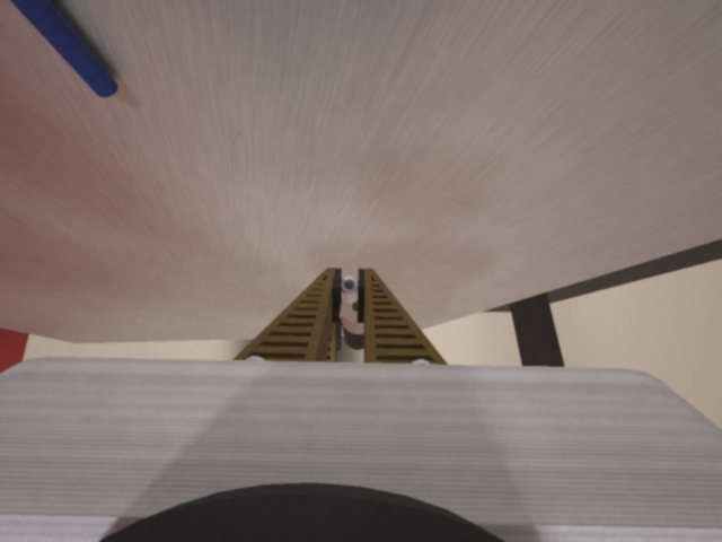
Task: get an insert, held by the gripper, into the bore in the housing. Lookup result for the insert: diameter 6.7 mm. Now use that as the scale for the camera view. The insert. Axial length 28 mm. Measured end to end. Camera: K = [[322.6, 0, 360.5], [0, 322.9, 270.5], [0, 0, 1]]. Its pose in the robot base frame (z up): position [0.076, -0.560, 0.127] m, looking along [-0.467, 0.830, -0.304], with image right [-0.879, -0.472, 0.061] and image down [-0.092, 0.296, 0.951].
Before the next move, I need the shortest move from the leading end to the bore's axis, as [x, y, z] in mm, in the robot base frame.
[-3.6, -1.0, -3.7]
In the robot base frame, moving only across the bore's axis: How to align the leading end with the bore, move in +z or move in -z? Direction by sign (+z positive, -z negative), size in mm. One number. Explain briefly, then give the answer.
Move right ≈ 3.5 mm, along [-0.89, -0.46, 0.04]
Move away from the camera ≈ 3.9 mm, along [-0.13, 0.15, -0.98]
z: 3.5 × 0.04 + 3.9 × -0.98 = -3.7 mm
So: -3.7
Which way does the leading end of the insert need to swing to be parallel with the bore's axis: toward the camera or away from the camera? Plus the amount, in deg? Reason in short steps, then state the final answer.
Leading end at (351, 295)
20 mm back along its center line: (349, 288)
If it were straight, that would be at (350, 276)
The difference has a component of 11.1 px toward the camera
At about 2.15 px/mm, that's 11.1 / 2.15 = 5.2 mm
Its rear end leans asin(5.2 / 20) = 15° that way, so its leading end points away from the camera
So: Toward, 15°
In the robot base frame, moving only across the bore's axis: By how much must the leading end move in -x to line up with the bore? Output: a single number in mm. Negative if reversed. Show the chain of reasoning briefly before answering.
Move right ≈ 3.5 mm, along [-0.89, -0.46, 0.04]
Move away from the camera ≈ 3.9 mm, along [-0.13, 0.15, -0.98]
x: 3.5 × -0.89 + 3.9 × -0.13 = -3.6 mm
So: 3.6
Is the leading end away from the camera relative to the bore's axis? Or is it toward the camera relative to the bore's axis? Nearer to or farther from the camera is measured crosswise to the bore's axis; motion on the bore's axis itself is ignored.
Toward
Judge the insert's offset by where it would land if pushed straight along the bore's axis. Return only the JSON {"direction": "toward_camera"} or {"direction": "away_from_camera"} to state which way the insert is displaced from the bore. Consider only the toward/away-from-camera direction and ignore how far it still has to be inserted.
{"direction": "toward_camera"}
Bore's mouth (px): (358, 305)
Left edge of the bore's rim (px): (351, 305)
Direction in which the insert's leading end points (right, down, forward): [-0.01, 0.24, 0.97]
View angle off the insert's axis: 9°
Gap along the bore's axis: 21.2 mm
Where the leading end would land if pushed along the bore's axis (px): (351, 312)
